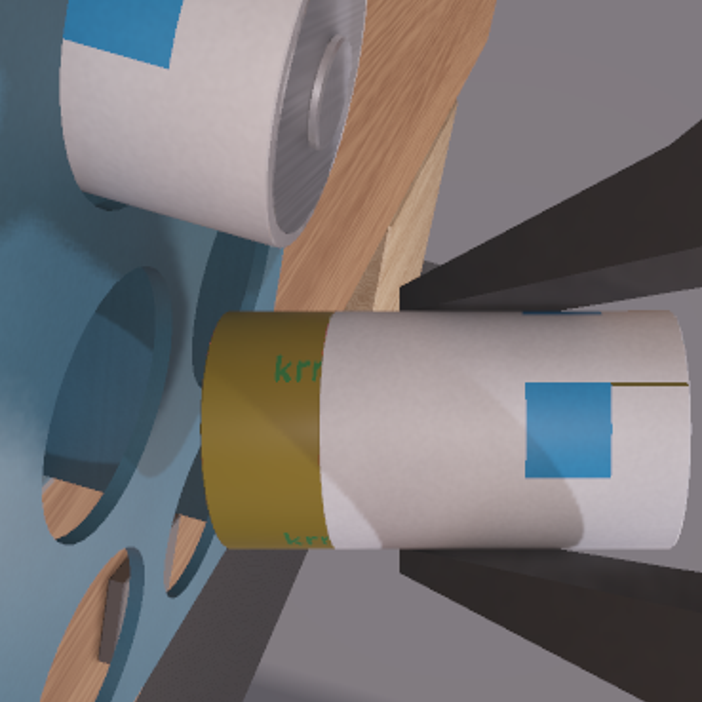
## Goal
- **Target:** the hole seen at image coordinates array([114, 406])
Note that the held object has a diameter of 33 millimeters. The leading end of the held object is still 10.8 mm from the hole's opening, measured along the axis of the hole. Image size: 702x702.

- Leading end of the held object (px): [230, 429]
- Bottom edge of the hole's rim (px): [70, 544]
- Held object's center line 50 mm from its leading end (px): [589, 429]
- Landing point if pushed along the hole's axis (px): [156, 408]
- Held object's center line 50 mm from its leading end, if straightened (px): [575, 529]
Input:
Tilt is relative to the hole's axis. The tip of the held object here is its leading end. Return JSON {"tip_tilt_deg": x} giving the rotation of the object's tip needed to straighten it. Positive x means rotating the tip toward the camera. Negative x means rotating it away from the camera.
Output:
{"tip_tilt_deg": 1.8}
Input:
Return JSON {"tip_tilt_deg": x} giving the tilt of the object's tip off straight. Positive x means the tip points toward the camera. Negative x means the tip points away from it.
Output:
{"tip_tilt_deg": -1.8}
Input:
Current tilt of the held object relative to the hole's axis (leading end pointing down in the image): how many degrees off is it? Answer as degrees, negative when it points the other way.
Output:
16.0
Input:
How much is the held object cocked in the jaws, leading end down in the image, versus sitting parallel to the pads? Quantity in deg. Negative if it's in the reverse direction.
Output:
0.0
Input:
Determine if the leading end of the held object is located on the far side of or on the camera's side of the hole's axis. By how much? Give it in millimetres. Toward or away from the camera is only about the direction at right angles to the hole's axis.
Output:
Far side, 17 mm
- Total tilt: 16.1°
